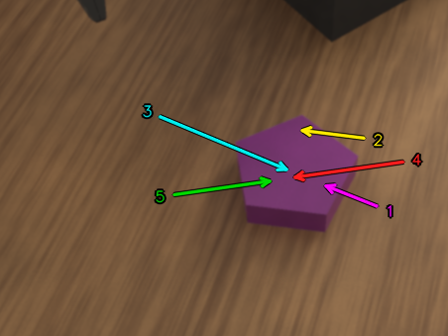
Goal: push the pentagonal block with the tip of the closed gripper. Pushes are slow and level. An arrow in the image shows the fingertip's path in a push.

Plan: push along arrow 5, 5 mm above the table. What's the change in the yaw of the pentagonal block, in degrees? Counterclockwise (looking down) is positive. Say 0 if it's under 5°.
0
